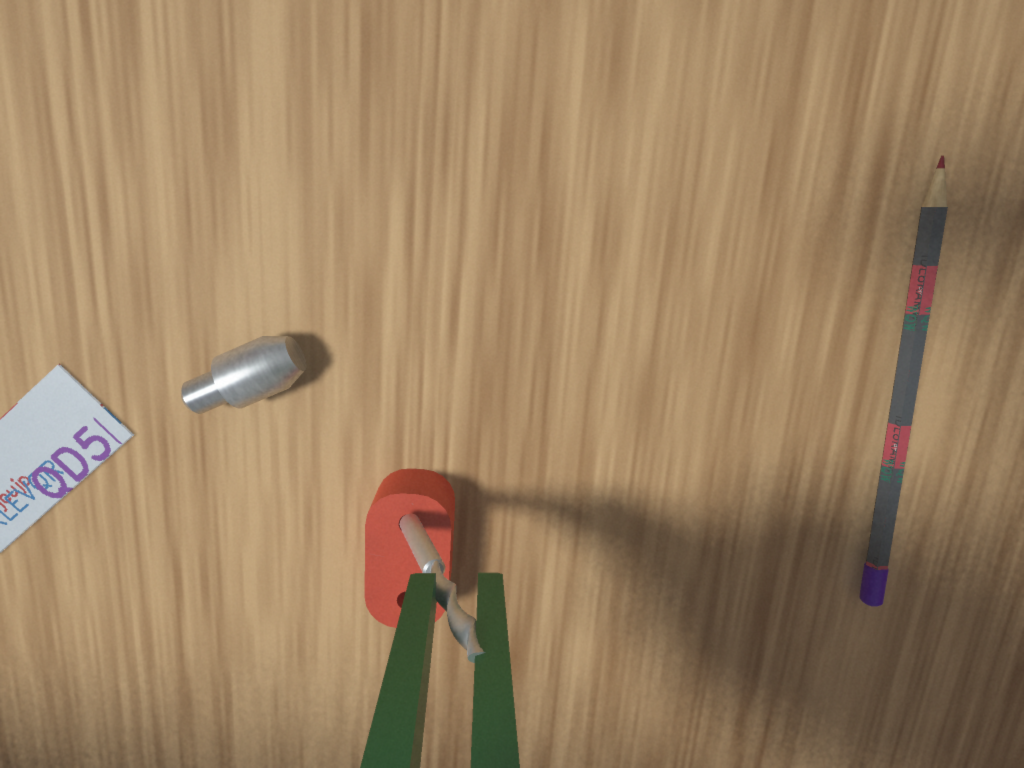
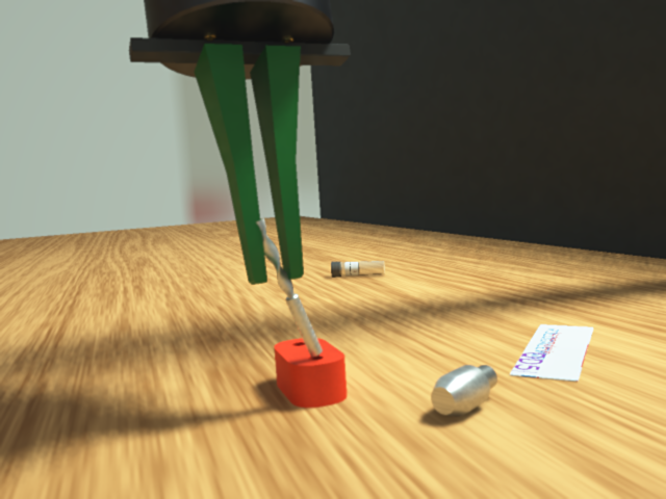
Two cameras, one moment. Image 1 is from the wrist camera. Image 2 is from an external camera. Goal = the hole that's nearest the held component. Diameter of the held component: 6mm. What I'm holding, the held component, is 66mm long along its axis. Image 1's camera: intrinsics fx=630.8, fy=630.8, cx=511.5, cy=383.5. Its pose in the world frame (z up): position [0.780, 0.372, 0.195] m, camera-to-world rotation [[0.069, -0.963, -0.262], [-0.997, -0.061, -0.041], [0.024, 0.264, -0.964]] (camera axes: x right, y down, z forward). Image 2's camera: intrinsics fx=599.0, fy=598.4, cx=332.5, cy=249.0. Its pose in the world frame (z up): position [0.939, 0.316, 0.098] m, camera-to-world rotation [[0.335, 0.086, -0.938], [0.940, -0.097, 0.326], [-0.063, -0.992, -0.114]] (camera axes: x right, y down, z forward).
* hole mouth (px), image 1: (410, 524)
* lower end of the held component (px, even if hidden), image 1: (409, 522)
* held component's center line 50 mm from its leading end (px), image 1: (458, 614)
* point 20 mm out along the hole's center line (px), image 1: (400, 559)
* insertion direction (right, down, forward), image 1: [-0.02, -0.26, 0.96]
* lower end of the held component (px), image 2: (316, 353)
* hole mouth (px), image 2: (315, 357)
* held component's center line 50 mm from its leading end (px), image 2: (272, 254)
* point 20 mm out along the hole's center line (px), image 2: (312, 314)
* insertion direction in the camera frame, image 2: [0.06, 0.99, 0.11]
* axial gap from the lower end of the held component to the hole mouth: 0.002 m
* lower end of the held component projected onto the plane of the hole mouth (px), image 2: (317, 359)
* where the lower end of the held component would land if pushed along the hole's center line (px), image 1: (410, 518)
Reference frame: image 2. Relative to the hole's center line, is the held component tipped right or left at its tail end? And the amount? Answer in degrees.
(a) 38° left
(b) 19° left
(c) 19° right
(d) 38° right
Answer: b
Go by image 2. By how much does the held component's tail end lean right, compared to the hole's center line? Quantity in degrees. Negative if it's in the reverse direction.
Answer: -19
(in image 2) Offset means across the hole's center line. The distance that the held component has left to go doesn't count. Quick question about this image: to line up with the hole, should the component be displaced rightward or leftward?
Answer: It should be displaced leftward.
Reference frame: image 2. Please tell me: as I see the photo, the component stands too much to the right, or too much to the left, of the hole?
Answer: Too much to the right
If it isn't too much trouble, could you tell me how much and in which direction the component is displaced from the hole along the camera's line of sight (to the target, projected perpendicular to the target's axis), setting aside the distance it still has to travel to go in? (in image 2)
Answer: 2 mm toward the camera
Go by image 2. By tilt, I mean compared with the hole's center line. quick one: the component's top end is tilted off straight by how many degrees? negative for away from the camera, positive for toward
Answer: +8°
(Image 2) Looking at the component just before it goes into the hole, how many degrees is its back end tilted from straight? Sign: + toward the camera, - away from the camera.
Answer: +8°
